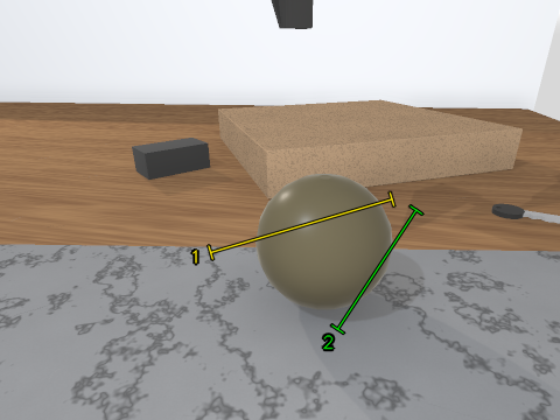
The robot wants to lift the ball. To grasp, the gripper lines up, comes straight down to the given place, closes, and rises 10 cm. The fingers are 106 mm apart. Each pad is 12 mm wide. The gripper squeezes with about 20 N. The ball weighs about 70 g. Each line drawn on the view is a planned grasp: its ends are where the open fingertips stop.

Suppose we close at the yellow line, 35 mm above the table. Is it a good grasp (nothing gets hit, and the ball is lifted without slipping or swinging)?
Yes.
